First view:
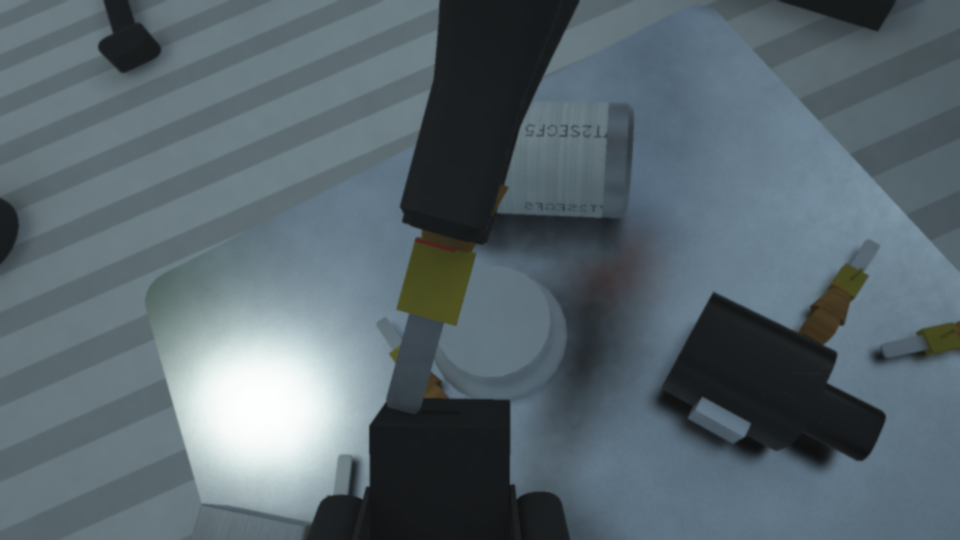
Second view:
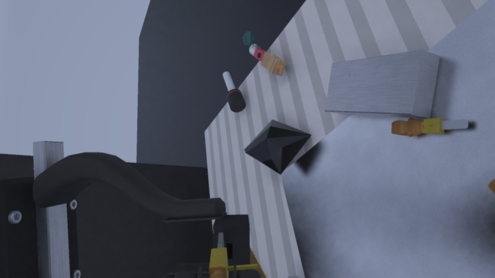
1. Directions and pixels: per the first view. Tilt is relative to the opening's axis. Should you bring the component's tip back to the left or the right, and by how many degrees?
The right, 15°
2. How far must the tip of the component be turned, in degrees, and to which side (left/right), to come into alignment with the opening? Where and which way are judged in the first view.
15 degrees, right
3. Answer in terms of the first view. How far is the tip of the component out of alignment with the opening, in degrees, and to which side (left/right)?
15 degrees, left
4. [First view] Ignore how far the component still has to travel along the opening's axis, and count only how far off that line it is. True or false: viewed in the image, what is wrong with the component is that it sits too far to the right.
False
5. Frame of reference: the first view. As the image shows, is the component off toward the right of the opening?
No
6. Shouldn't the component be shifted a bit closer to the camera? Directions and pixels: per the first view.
No
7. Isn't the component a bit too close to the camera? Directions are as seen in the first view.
Yes
